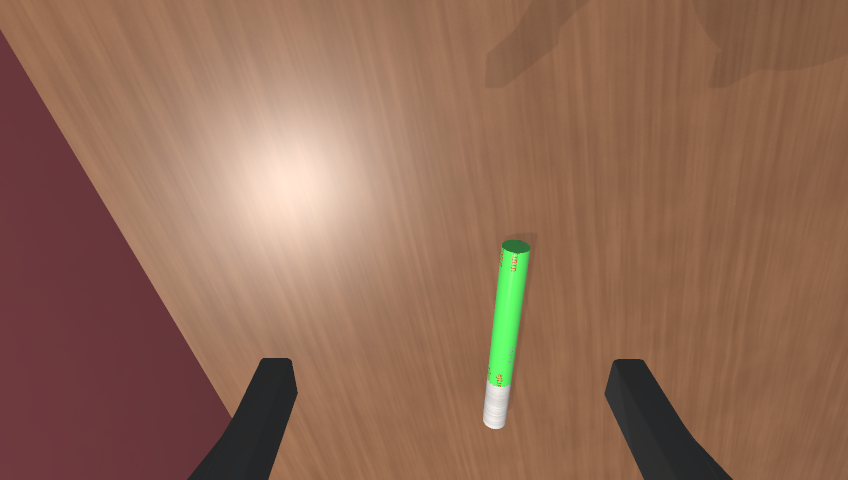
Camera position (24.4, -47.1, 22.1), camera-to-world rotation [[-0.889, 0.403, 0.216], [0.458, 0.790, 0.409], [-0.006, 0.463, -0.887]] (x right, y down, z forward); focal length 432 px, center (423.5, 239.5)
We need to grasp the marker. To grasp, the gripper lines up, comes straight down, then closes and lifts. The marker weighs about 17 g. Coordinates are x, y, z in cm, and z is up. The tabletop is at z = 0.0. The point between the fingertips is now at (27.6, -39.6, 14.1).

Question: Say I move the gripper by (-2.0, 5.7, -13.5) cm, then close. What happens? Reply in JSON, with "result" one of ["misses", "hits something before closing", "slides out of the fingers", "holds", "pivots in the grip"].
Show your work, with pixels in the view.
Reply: Open fingertips: (444, 255) and (582, 255)
Their height above the table: 0.5 cm
Way in: clear.
The fingers overlap it by 1.1 cm from their tips.
Width at the pads: 1.5 cm
Once gripped, the pads press on it head-on.
Weight: about 17 g
Center of mass: (503, 343), 6.3 cm horizontally from the middle of where it's gripped
The pads can hold that.
Answer: {"result": "holds"}

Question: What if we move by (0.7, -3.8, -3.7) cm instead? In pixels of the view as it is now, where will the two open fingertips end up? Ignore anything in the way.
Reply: (234, 207) and (501, 208)

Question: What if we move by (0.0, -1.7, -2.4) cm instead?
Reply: (283, 274) and (559, 275)
